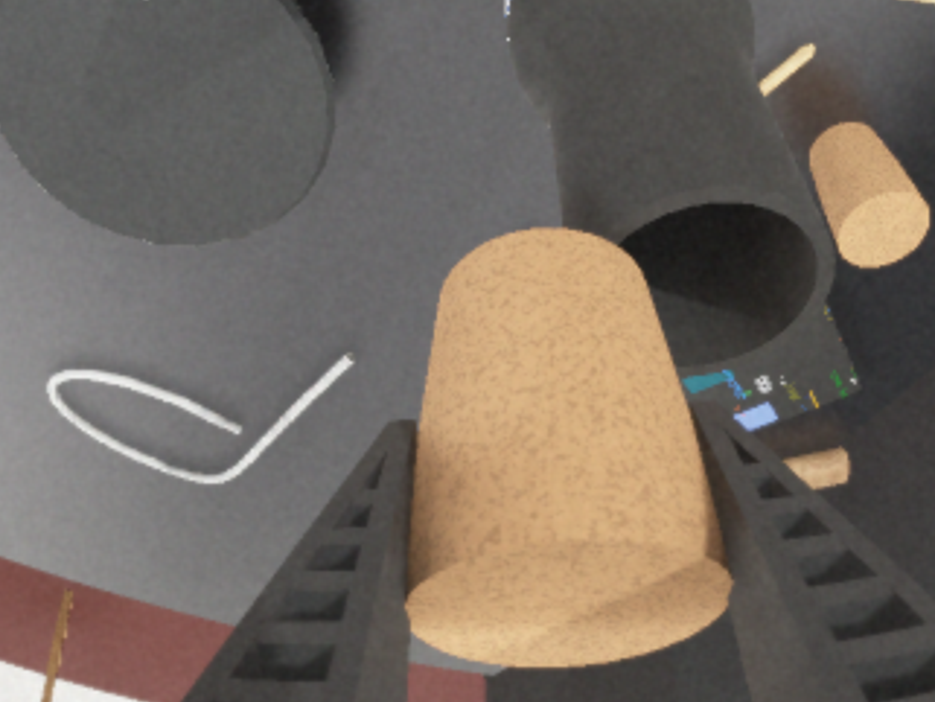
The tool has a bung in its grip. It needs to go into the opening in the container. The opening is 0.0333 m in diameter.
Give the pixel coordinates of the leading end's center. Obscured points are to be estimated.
[543, 306]
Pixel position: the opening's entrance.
[706, 292]
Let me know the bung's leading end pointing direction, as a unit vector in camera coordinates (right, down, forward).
[-0.07, -0.69, 0.72]
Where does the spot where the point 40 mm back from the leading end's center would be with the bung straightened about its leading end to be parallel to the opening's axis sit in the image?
[566, 571]
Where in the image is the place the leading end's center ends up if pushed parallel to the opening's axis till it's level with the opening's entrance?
[543, 300]
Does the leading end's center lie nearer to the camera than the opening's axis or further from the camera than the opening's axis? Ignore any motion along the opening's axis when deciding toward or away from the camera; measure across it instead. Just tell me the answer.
nearer
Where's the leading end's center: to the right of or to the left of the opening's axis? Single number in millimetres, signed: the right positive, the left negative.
-23
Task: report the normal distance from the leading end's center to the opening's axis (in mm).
23 mm
